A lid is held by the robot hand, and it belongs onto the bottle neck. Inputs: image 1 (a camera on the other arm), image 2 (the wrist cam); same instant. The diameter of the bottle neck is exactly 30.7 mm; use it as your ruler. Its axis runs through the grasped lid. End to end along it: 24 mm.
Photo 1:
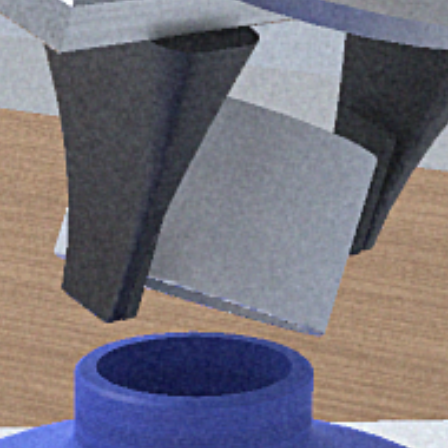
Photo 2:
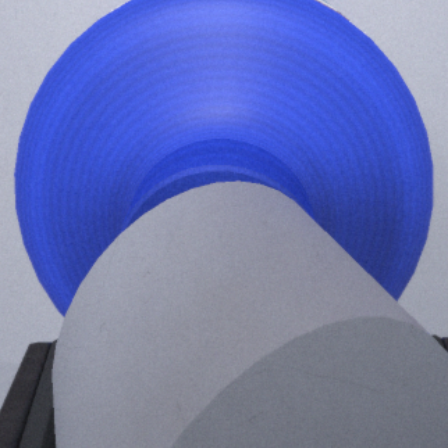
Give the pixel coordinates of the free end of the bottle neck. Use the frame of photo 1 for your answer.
(194, 365)

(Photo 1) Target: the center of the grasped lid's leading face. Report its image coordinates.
(188, 295)

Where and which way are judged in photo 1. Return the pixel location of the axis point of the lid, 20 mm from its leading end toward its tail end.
(235, 146)

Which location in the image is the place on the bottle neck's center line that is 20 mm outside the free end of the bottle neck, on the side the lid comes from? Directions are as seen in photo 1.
(196, 214)

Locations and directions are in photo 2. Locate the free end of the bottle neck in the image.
(218, 270)

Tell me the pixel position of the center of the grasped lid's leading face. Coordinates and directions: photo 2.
(206, 325)

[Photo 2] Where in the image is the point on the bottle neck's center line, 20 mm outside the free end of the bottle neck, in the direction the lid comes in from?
(211, 411)

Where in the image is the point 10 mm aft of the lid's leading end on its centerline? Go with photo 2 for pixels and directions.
(240, 396)

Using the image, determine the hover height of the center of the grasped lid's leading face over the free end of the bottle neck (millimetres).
9.5 mm

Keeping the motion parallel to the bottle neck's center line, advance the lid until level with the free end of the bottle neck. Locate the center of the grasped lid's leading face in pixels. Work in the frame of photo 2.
(210, 270)

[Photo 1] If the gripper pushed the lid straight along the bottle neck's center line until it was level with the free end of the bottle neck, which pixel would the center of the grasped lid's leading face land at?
(187, 367)

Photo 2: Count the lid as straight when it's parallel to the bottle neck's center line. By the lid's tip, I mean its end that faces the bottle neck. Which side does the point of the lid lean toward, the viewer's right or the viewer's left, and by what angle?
The viewer's left, 25°

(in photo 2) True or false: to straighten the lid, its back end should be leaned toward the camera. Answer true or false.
false

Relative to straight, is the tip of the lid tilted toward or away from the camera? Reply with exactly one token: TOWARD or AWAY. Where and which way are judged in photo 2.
AWAY

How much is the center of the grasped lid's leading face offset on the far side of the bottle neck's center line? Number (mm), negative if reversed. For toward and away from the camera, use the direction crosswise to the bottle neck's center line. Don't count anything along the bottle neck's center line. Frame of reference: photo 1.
-0.8
